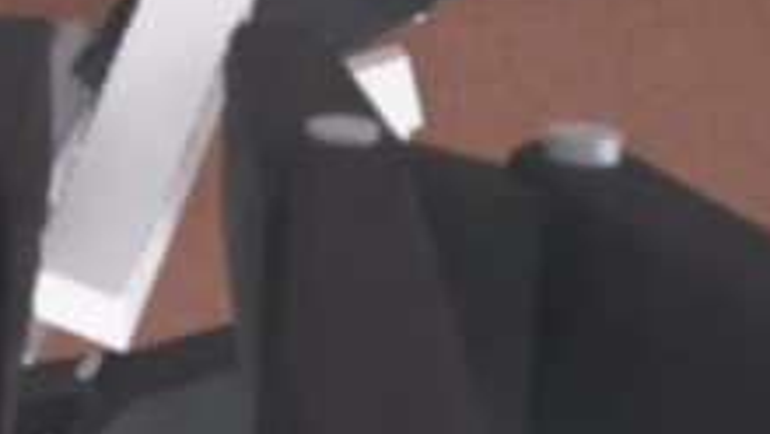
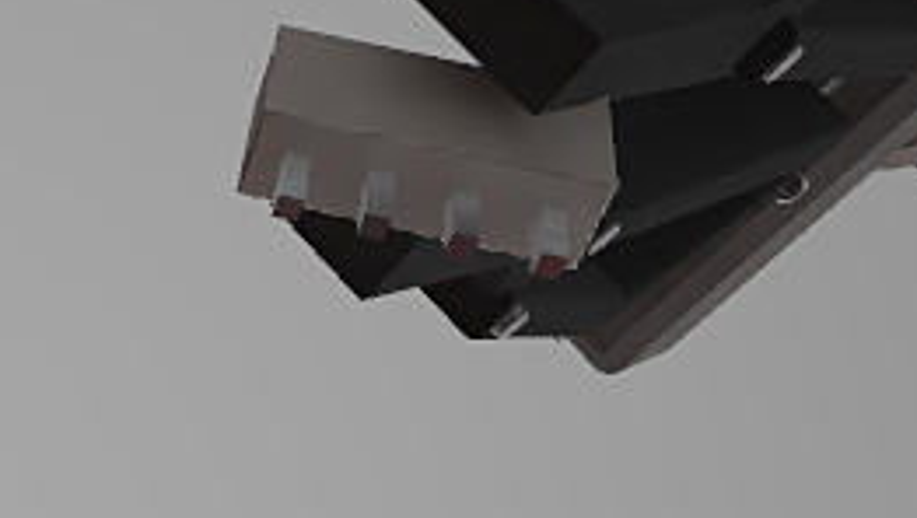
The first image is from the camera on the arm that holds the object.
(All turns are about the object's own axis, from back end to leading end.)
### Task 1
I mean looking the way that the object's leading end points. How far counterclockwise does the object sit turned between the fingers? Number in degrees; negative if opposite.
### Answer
-20
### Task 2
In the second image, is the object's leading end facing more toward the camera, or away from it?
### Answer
Toward
